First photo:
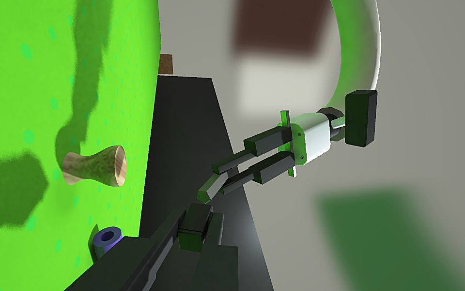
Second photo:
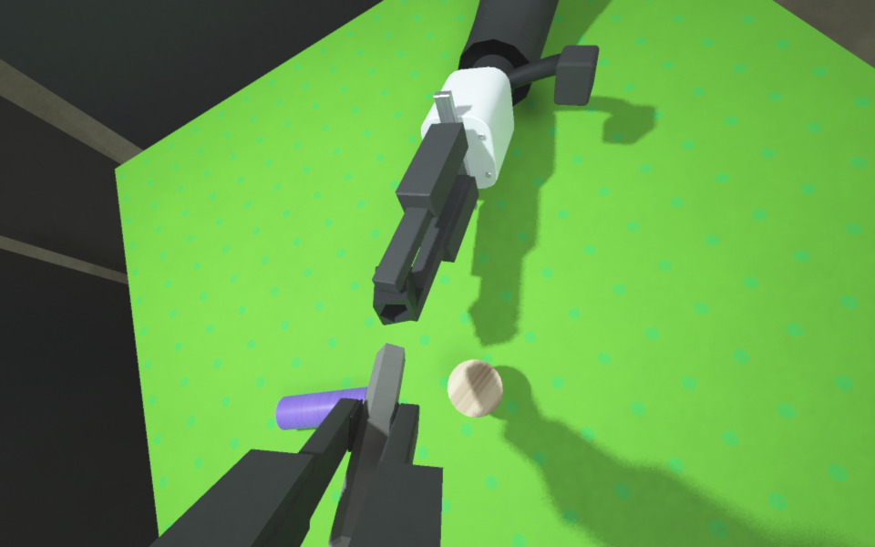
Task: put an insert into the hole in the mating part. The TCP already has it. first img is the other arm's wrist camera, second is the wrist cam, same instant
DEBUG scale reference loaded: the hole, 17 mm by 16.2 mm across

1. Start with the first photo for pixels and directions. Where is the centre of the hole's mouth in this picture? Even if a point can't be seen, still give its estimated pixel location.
[202, 212]
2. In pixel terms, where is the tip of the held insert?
[203, 197]
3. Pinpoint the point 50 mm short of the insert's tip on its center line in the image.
[223, 173]
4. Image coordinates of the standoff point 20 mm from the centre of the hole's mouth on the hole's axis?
[208, 197]
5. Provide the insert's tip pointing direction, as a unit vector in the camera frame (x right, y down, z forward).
[-0.38, 0.35, -0.86]
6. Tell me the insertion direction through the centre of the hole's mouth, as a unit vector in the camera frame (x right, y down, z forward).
[-0.17, 0.45, -0.88]
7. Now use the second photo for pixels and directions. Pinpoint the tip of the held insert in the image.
[392, 352]
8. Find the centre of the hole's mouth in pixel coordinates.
[395, 312]
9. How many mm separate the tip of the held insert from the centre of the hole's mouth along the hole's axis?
21.5 mm
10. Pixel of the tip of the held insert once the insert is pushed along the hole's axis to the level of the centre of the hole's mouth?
[393, 319]
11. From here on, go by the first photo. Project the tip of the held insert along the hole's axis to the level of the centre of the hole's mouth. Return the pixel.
[196, 214]
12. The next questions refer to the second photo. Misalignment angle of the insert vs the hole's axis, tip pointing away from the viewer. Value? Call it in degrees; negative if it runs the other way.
11
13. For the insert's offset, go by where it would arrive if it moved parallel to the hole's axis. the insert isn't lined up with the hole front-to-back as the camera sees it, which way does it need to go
forward, toward the camera
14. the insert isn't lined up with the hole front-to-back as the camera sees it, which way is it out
back, away from the camera
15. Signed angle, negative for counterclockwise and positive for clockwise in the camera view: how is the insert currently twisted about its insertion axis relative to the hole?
12°
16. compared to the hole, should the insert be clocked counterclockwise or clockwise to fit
counterclockwise
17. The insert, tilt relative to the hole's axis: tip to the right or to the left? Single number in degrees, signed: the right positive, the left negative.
8
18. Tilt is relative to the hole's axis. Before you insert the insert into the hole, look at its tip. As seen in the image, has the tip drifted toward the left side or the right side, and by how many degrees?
The right side, 8 degrees
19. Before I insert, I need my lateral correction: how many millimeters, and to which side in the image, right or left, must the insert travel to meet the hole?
1.1 mm, right
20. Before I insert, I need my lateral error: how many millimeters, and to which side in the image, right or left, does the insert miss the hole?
1.1 mm, left
